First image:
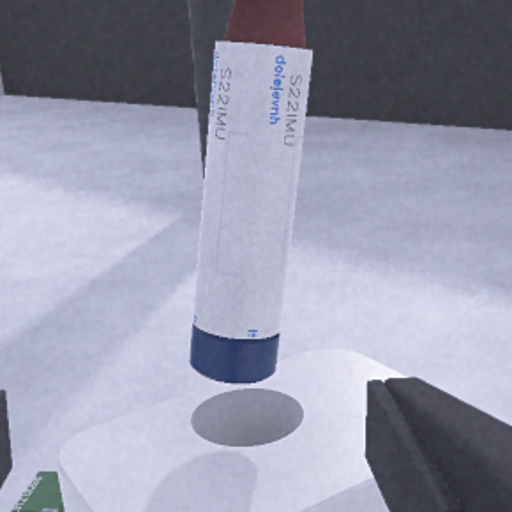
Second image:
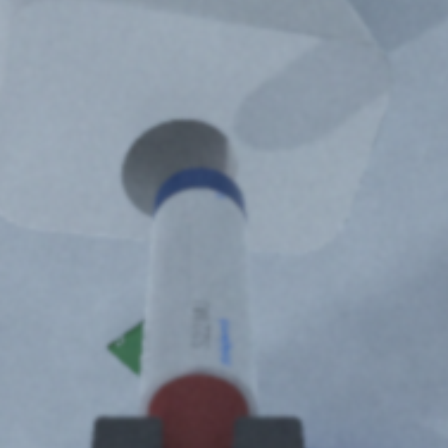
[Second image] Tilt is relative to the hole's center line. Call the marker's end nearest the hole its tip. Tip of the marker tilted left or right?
Right
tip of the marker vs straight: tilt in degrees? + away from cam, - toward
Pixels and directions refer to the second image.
+6°
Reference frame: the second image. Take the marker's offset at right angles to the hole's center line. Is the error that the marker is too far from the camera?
Yes
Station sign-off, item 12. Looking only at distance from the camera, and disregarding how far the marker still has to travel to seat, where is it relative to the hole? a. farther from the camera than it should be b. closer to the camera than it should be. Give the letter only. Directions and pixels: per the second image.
a
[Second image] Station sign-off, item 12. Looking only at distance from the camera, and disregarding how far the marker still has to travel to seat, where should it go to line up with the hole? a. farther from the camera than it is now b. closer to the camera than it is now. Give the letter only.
b
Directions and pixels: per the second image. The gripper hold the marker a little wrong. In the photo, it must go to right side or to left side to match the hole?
Left side
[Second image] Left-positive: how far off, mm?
-2 mm
